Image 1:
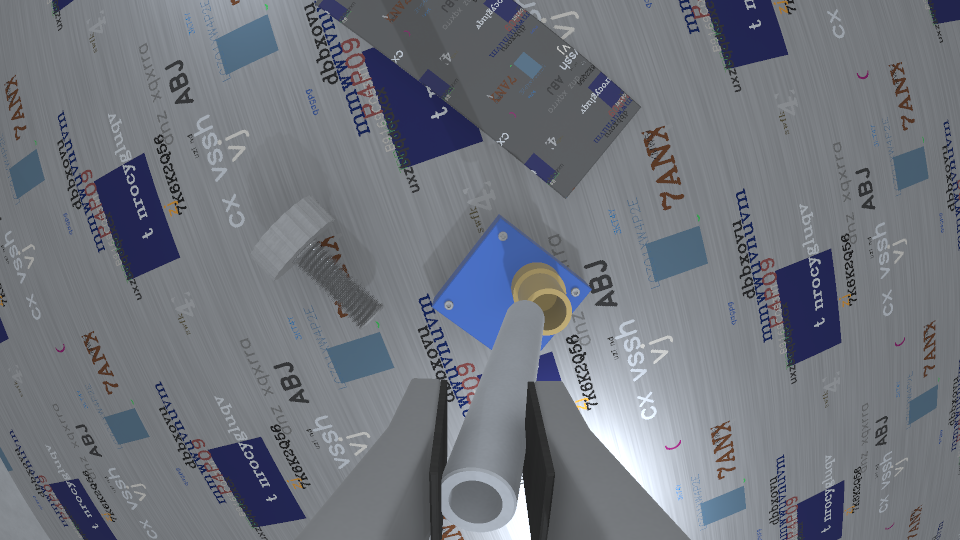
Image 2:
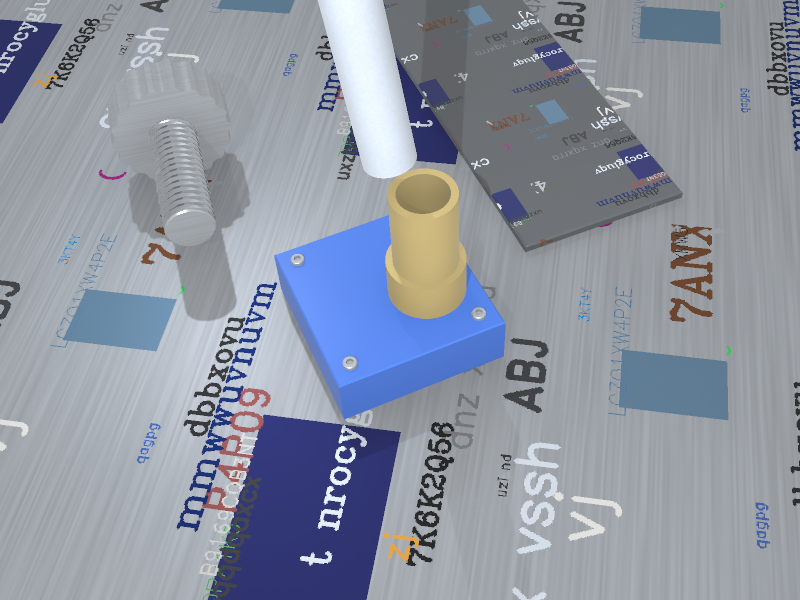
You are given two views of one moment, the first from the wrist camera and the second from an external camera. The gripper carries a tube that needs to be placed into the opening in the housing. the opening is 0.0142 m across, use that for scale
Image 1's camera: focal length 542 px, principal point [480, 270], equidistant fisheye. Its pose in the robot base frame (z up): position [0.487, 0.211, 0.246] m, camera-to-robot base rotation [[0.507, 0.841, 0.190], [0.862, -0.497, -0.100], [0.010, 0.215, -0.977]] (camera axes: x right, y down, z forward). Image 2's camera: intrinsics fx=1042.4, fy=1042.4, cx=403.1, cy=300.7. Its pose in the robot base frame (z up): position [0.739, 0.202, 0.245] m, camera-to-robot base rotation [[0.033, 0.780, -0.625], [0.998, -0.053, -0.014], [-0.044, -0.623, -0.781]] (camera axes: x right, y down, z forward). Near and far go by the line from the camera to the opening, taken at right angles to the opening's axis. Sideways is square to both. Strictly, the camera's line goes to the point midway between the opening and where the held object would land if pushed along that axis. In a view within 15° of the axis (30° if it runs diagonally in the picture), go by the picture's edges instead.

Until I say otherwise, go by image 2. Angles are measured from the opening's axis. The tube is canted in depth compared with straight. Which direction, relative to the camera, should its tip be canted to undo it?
Away from the camera

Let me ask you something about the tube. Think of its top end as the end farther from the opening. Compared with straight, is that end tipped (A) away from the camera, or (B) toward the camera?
A

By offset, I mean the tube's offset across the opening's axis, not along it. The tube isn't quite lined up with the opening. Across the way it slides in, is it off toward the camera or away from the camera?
away

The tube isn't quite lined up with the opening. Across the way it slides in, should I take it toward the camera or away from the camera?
toward

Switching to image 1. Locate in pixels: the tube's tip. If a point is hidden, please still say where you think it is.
[524, 319]

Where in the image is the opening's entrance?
[547, 312]

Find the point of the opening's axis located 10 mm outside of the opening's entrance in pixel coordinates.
[551, 320]

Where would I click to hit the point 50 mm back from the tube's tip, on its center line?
[511, 372]

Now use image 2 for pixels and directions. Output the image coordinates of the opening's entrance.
[423, 193]

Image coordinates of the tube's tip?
[389, 160]

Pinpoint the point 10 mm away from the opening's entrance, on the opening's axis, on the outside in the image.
[421, 165]

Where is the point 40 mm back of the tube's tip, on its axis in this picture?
[355, 22]

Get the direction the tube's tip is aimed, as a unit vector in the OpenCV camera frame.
[0.18, 0.68, 0.71]

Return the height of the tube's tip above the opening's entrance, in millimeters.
8 mm

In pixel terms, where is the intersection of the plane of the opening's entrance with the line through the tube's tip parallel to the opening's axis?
[391, 182]

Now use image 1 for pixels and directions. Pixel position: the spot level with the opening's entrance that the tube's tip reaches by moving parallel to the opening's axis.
[523, 312]
